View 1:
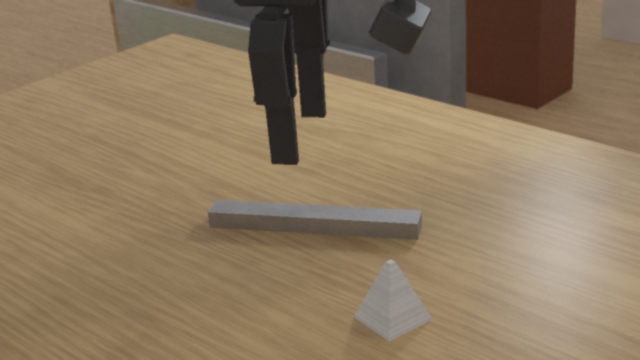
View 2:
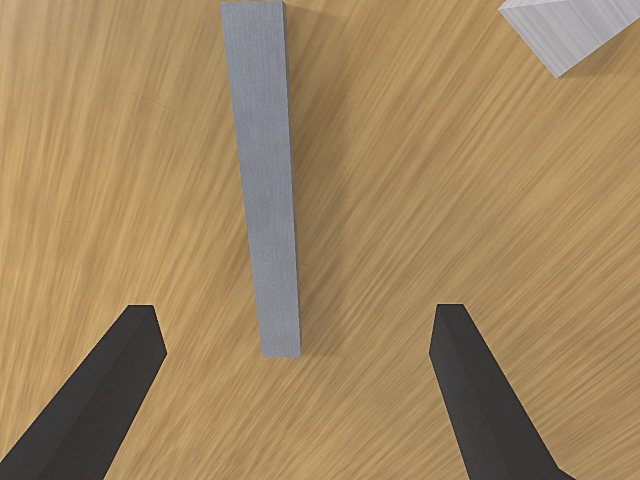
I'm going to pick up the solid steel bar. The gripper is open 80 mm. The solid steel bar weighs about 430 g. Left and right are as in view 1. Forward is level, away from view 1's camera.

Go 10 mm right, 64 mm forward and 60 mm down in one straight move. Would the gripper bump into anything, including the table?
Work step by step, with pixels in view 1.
Path of the gripper's tip: [300, 137] to [319, 171]
Height above the table: 87 mm to 27 mm
Nothing is in the way.
Answer: No.
